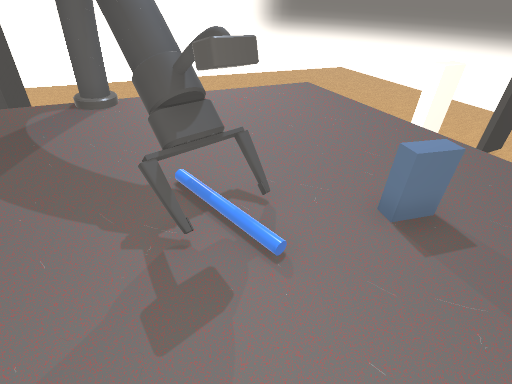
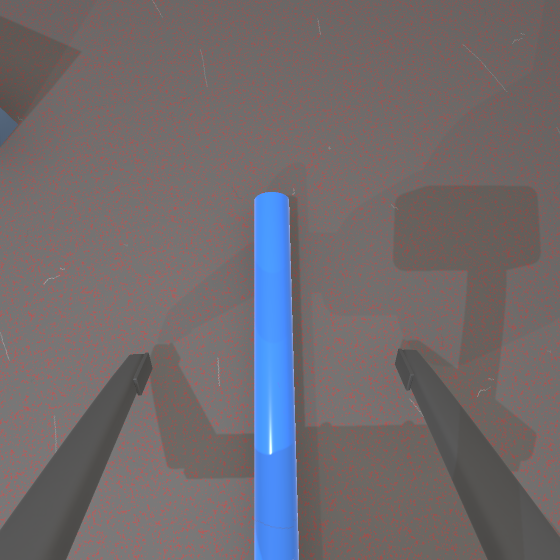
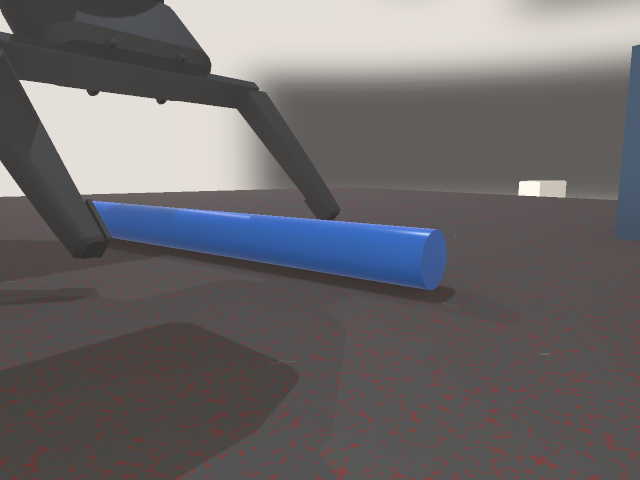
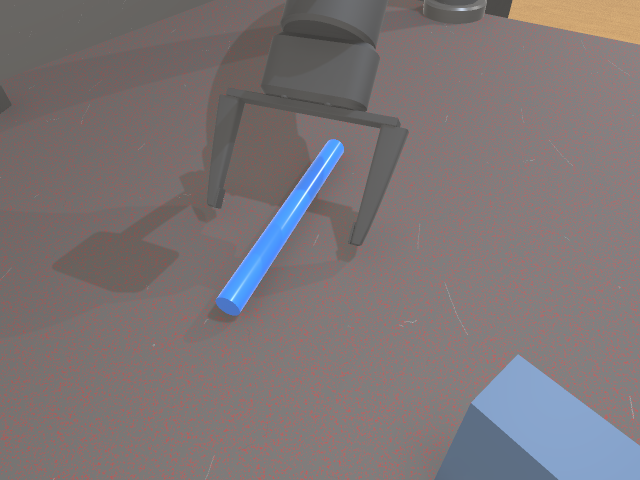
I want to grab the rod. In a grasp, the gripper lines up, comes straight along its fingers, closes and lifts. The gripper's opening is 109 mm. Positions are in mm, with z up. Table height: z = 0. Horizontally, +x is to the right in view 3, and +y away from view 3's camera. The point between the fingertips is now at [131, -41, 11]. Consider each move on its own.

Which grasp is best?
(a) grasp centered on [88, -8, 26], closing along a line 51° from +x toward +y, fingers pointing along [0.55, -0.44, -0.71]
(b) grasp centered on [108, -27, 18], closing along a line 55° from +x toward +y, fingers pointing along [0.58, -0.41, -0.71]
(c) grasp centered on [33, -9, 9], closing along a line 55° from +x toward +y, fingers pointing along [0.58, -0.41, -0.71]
(c)
